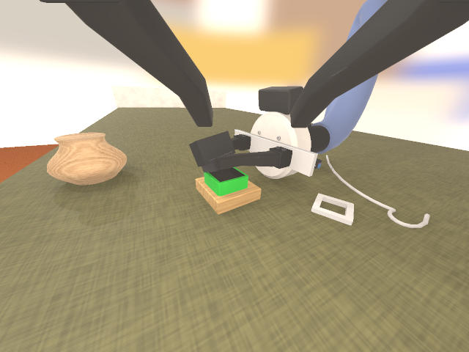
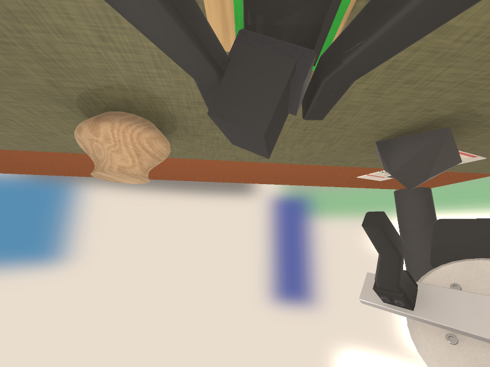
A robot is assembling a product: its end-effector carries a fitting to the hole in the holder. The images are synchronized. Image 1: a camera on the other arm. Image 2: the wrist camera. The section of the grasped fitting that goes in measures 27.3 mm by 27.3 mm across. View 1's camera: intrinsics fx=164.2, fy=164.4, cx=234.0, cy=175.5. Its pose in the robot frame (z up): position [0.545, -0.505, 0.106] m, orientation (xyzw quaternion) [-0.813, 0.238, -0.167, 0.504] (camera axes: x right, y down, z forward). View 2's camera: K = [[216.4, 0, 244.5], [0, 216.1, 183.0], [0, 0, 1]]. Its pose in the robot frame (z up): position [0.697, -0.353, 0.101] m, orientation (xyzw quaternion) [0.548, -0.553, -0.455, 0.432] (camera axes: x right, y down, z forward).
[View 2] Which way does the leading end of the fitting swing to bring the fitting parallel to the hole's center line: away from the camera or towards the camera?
Away
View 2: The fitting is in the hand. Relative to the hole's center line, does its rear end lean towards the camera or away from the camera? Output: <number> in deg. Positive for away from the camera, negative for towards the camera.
8
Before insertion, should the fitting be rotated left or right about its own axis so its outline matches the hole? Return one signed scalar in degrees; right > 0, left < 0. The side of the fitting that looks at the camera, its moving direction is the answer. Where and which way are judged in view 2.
6
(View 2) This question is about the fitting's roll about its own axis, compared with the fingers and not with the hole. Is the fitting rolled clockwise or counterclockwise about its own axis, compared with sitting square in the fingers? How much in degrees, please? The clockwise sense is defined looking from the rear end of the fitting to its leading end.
8° counterclockwise
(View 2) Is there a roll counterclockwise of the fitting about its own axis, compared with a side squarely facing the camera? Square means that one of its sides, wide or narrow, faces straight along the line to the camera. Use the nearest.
Yes
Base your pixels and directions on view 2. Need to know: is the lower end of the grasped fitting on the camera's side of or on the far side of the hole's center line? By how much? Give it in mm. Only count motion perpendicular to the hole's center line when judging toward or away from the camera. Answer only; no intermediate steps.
5.6 mm to the far side
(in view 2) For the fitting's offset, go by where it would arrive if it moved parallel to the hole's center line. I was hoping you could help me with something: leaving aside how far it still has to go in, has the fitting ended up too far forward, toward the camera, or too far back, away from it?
back
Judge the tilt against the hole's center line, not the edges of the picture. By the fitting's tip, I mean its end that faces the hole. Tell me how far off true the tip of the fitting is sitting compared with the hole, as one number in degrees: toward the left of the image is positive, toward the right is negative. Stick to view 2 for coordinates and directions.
-24°
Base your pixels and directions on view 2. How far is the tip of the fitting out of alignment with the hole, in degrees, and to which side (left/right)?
24 degrees, right
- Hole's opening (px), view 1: [225, 173]
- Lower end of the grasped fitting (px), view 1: [220, 167]
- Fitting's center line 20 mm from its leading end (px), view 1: [213, 149]
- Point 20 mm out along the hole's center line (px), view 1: [225, 155]
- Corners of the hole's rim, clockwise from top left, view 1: [206, 170], [230, 165], [245, 175], [220, 182]
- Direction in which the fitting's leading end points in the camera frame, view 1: [0.33, 0.92, 0.20]
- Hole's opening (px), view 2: [285, 34]
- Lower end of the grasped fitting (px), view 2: [278, 63]
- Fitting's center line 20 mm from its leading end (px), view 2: [257, 110]
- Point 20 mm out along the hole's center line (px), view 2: [286, 81]
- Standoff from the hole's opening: 7.2 mm
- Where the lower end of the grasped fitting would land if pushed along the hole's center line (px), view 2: [277, 48]
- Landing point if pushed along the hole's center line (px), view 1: [220, 173]
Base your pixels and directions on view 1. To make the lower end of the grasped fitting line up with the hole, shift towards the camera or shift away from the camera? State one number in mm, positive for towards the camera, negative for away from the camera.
-1.2
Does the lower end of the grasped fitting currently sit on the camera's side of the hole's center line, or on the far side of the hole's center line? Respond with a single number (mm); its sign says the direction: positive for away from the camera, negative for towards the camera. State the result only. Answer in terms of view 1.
-1.2
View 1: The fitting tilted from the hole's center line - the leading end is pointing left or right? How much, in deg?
20° right
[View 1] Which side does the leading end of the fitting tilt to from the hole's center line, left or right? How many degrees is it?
20° right
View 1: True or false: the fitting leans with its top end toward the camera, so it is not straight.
False
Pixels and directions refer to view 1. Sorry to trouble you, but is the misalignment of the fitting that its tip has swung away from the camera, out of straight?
No
